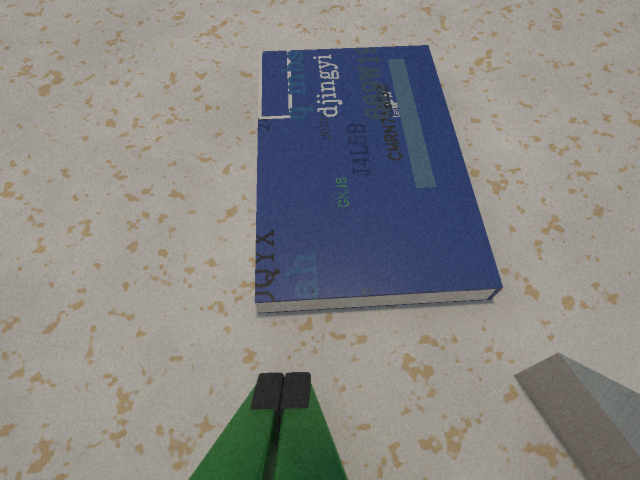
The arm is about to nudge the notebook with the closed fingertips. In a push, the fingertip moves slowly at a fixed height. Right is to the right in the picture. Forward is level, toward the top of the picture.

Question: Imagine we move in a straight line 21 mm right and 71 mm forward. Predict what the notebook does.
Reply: It slides along with almost no turn.

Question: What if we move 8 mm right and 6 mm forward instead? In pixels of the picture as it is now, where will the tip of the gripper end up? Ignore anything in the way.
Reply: (312, 369)

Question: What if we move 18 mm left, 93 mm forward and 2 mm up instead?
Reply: (250, 155)

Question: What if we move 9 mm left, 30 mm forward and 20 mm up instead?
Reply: (255, 271)
